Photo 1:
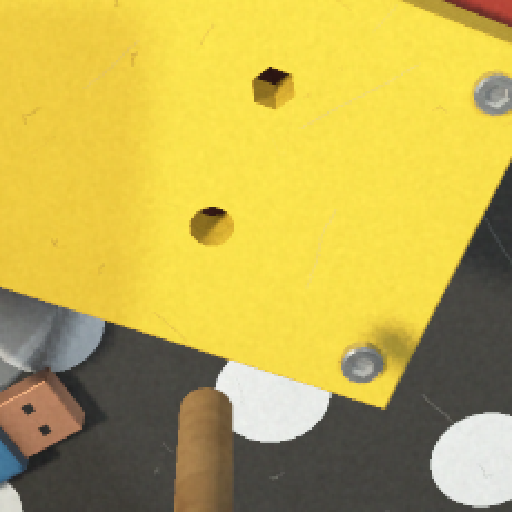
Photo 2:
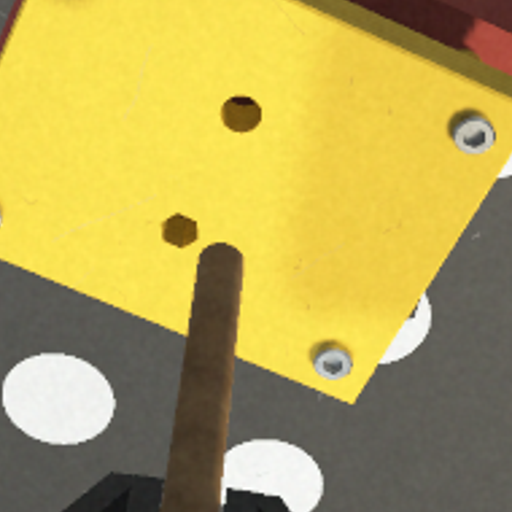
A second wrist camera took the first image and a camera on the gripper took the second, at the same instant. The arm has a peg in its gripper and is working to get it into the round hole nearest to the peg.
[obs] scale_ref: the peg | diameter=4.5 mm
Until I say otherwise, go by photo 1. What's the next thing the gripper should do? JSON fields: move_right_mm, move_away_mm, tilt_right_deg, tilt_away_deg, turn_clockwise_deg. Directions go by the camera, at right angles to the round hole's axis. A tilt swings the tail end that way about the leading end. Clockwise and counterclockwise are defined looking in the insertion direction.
{"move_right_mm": -0.1, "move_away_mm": -0.1, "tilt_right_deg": 0, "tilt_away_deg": 0, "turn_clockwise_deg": 0}
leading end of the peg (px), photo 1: (206, 410)
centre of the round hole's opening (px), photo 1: (211, 226)
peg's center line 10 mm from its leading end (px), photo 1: (203, 490)
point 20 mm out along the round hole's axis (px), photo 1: (208, 331)
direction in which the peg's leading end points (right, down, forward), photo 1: [-0.08, -0.31, 0.95]
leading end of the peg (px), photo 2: (221, 262)
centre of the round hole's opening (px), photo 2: (241, 114)
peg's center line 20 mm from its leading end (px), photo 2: (205, 389)
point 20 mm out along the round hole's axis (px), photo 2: (229, 202)
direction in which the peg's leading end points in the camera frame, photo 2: [0.07, -0.48, 0.87]
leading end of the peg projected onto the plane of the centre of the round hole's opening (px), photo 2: (240, 113)
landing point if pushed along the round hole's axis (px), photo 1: (212, 227)
